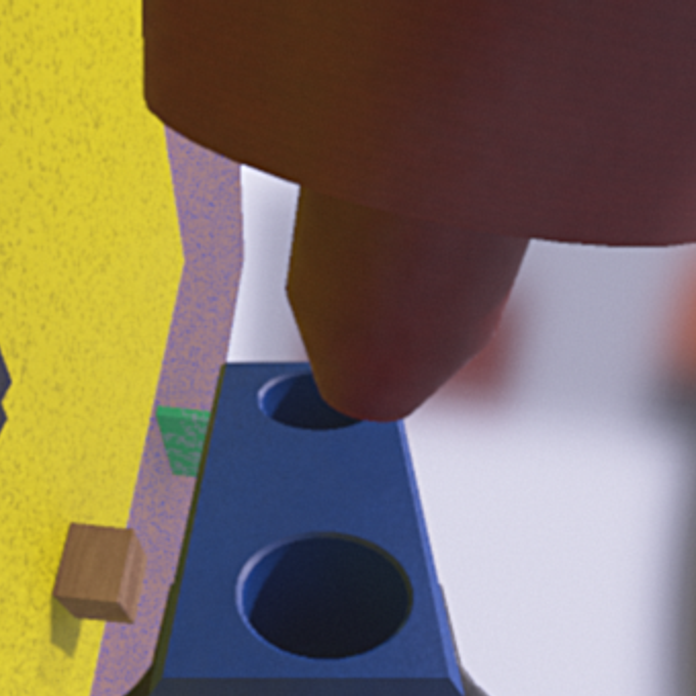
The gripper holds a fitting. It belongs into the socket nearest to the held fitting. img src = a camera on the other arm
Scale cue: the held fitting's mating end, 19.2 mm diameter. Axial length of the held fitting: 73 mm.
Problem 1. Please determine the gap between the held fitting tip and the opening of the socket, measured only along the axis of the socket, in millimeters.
24.3 mm

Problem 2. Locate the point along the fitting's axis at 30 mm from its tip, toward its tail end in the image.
(464, 13)

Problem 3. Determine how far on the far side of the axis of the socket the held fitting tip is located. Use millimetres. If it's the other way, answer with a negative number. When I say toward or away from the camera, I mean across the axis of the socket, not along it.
+3.9

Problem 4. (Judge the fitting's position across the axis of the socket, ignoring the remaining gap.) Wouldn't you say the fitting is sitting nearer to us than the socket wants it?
No

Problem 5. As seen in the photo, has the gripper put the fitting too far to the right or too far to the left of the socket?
It has put it too far to the right.

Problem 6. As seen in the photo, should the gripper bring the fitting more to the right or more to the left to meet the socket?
It should bring it more to the left.

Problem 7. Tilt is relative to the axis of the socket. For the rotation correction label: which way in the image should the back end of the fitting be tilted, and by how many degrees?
Left, 9°

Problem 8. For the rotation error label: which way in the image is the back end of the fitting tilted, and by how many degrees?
Right, 9°

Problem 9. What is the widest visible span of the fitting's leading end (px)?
100 px

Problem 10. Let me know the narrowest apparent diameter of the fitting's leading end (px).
50 px

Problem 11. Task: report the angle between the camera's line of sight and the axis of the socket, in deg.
44°

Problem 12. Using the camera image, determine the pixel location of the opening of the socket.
(324, 589)

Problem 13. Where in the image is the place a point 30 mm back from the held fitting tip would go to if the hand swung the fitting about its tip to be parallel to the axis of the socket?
(395, 5)

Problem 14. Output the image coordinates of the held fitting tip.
(367, 394)

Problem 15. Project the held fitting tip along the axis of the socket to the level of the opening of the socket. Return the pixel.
(355, 568)

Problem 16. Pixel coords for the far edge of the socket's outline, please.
(328, 534)

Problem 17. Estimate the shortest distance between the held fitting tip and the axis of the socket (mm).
5.3 mm
